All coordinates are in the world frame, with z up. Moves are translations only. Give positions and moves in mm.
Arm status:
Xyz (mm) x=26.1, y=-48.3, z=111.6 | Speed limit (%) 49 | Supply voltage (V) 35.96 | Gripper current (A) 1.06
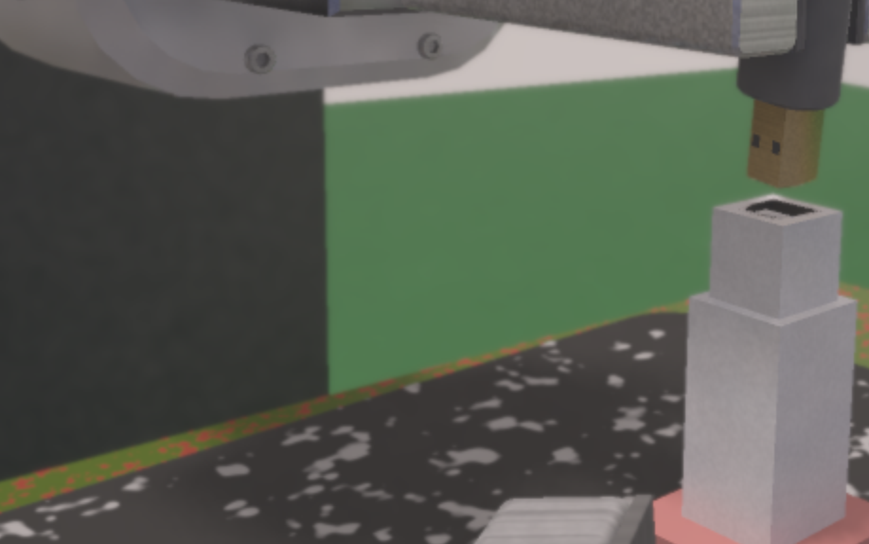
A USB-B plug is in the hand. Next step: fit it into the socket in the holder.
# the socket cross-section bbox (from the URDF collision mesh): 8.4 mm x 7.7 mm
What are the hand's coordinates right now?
x=26.1, y=-48.3, z=111.6
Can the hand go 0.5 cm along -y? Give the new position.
x=26.1, y=-53.3, z=111.6
